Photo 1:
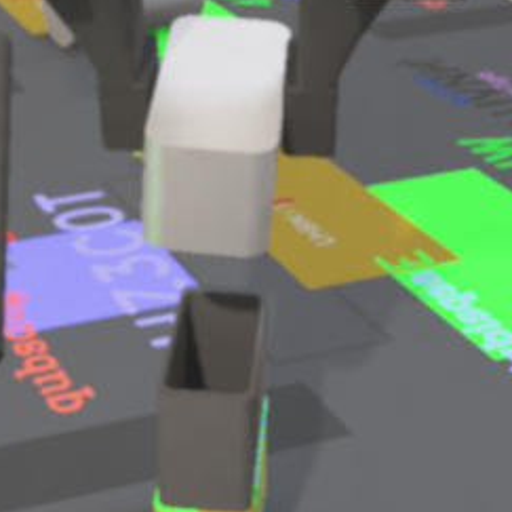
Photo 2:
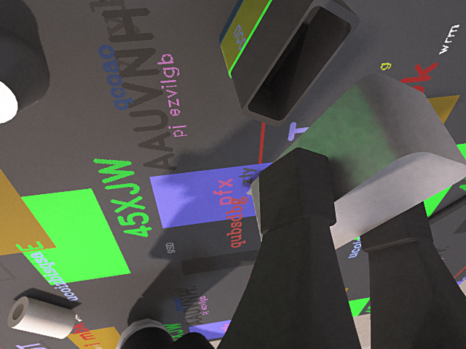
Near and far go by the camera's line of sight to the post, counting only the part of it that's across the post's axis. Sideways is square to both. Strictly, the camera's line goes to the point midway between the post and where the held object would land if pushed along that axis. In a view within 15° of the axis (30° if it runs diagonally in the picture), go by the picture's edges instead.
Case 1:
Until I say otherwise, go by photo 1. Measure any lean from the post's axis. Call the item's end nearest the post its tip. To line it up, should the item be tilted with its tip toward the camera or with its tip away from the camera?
Tilt it 9° with its tip toward the camera.
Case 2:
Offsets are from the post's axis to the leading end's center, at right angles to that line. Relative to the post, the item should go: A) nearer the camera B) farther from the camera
B
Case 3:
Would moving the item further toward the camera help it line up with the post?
No
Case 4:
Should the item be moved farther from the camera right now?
Yes
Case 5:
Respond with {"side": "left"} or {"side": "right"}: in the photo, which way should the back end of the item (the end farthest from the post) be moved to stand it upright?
{"side": "left"}
